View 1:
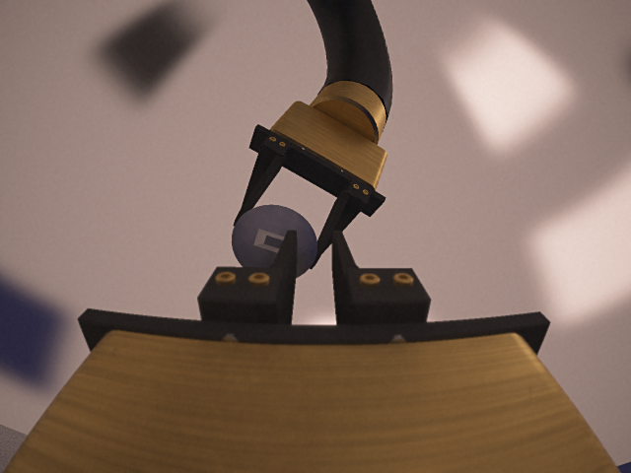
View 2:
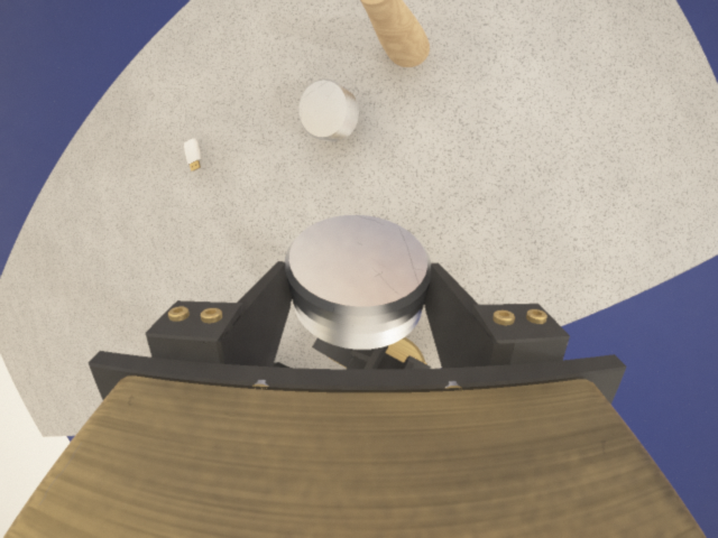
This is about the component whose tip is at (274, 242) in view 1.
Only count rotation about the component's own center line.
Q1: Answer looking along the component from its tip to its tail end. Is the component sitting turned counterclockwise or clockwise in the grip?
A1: Counterclockwise
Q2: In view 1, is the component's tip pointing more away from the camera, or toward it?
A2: Toward
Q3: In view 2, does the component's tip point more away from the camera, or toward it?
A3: Away
